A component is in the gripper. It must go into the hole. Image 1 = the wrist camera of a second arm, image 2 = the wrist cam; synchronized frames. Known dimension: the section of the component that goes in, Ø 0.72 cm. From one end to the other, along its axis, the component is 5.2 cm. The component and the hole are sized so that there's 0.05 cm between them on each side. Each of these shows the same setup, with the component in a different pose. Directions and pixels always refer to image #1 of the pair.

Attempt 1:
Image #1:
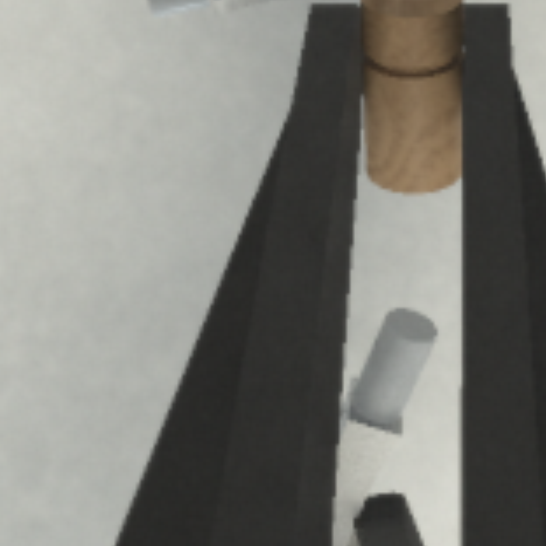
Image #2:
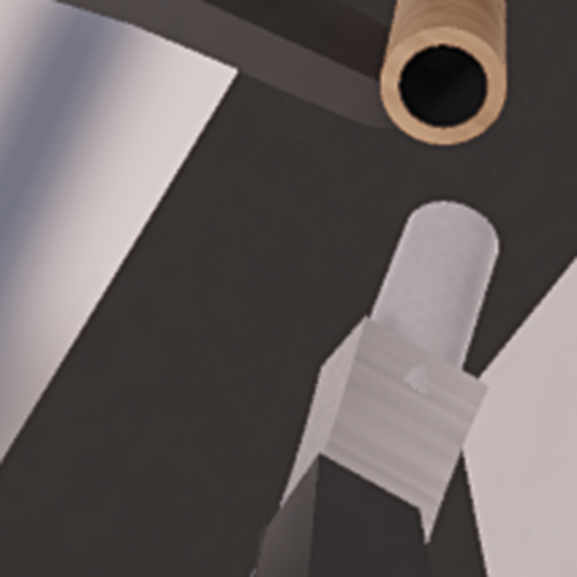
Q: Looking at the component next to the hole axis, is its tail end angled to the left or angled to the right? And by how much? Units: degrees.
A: left, 21°
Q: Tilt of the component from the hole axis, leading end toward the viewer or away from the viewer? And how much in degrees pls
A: away, 1°
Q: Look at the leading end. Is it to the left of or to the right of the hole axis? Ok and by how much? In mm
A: left, 0.8 mm
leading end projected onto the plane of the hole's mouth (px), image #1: [408, 157]

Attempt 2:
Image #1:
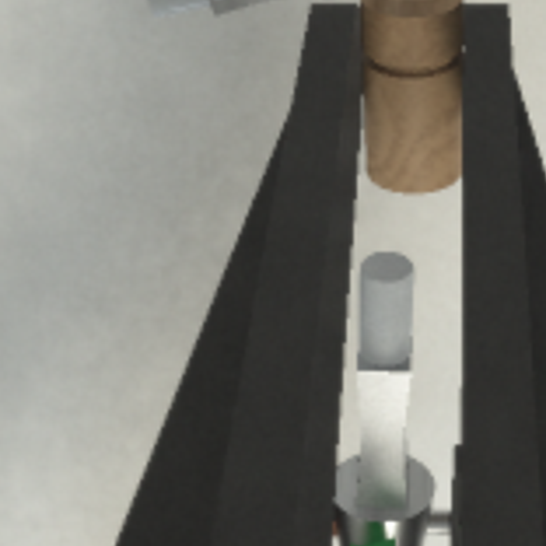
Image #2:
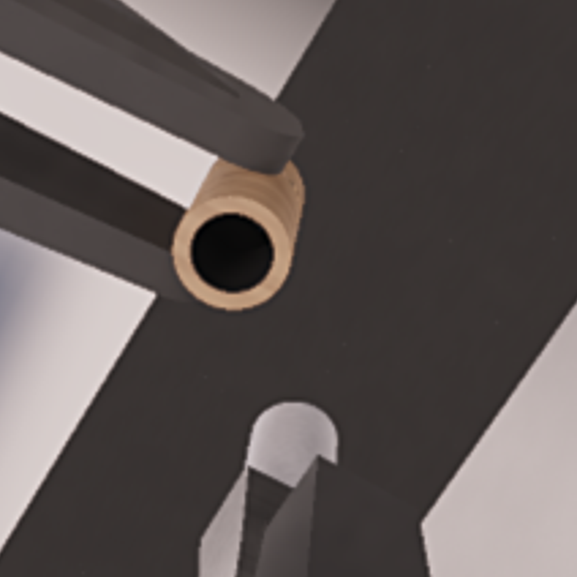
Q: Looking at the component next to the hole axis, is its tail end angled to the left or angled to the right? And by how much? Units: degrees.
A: left, 3°
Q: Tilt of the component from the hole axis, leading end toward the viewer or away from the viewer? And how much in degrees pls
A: toward, 1°
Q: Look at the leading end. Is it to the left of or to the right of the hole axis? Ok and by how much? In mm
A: left, 3.8 mm
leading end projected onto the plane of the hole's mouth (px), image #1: [382, 121]

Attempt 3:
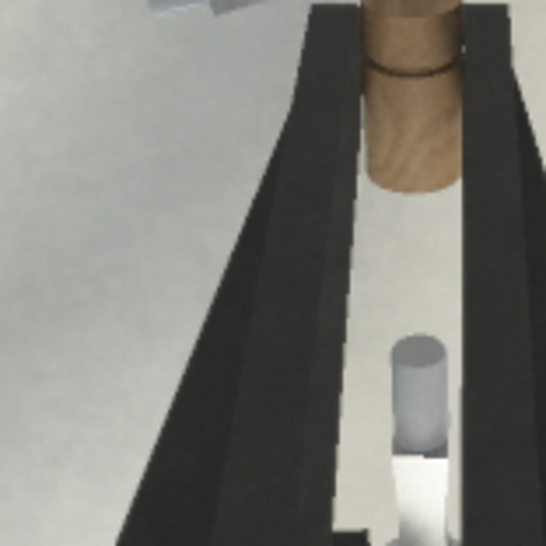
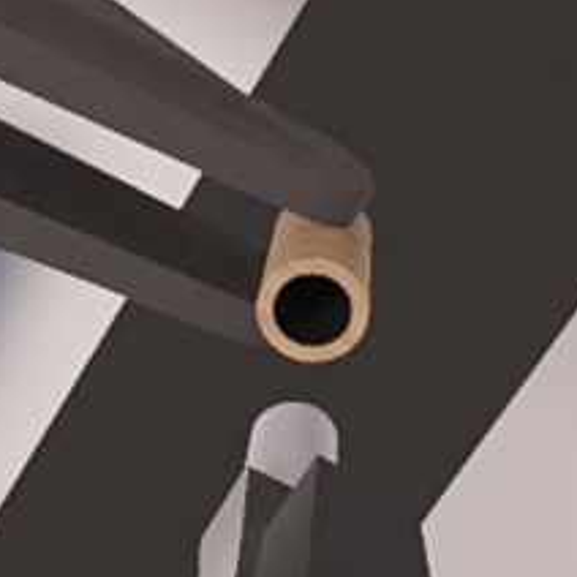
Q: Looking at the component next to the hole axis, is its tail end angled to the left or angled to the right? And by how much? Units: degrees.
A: 0°
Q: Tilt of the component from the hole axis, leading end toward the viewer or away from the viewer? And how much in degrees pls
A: 0°
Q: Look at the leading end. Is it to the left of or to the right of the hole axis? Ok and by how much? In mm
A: 0.0 mm
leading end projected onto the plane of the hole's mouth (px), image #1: [414, 168]

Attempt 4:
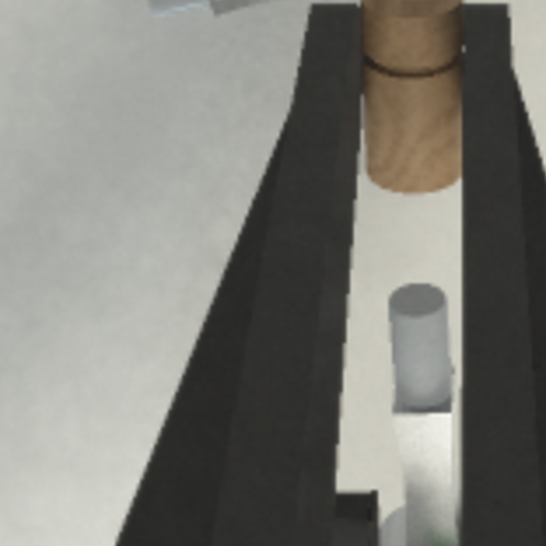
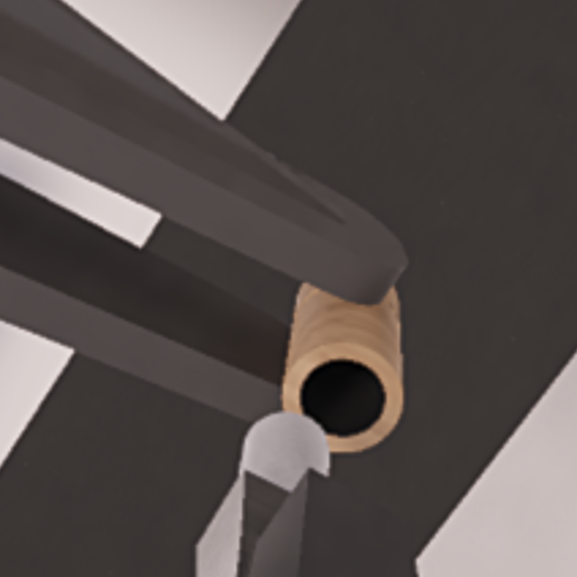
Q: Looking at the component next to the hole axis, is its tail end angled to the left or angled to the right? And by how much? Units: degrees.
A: right, 2°
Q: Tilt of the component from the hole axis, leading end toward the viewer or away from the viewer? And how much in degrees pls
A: 0°
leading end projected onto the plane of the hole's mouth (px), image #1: [415, 191]

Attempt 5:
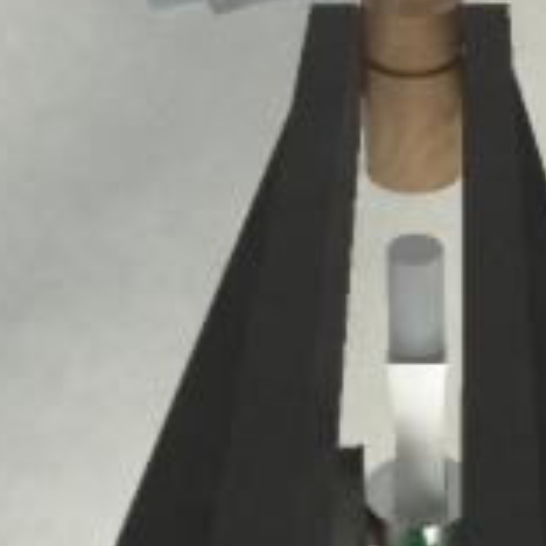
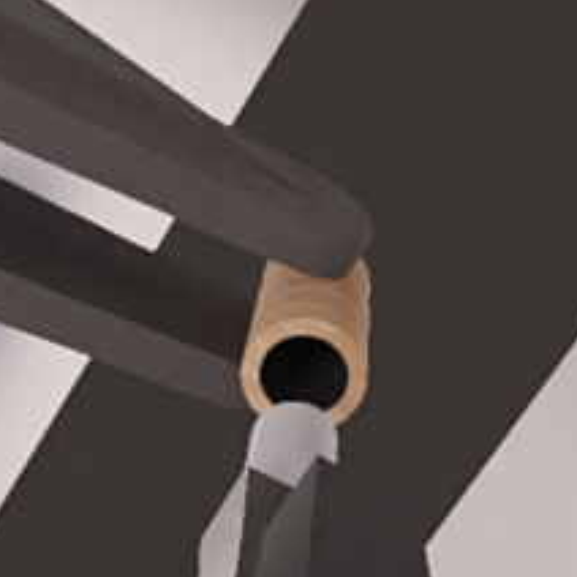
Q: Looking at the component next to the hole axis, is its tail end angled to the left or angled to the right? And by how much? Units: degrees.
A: 0°
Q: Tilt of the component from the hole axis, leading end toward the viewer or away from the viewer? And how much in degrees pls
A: 0°
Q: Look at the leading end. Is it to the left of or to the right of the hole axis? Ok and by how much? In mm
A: left, 0.2 mm
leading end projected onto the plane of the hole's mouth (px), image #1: [413, 167]
